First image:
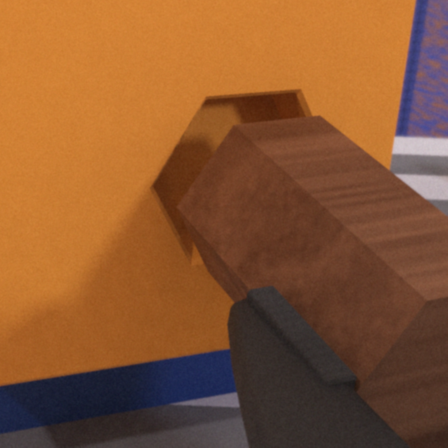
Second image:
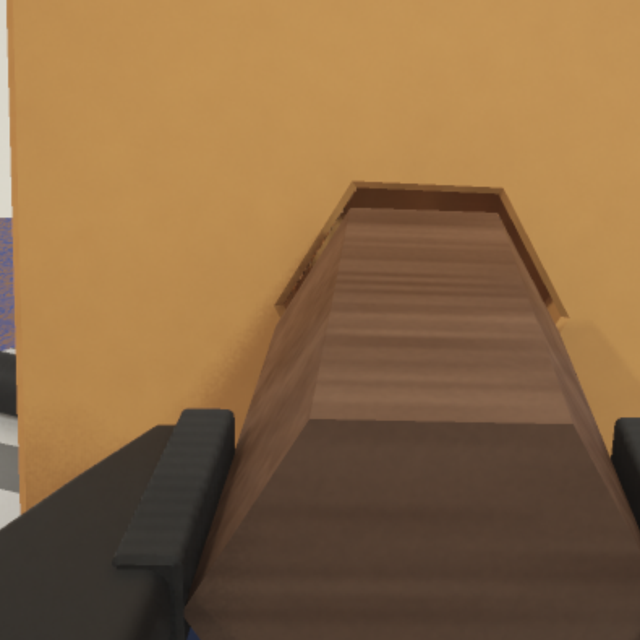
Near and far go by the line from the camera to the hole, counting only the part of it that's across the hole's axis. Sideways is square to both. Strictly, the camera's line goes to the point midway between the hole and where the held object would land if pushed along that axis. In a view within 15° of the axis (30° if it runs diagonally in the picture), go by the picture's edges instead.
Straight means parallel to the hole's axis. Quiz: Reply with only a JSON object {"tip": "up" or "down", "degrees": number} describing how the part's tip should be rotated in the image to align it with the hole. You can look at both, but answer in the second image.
{"tip": "down", "degrees": 8}
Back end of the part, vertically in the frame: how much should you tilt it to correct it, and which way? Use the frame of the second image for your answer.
8°, up
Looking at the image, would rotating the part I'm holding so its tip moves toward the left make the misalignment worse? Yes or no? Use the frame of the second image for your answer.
Yes
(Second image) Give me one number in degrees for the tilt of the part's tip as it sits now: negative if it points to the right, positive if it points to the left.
+2°
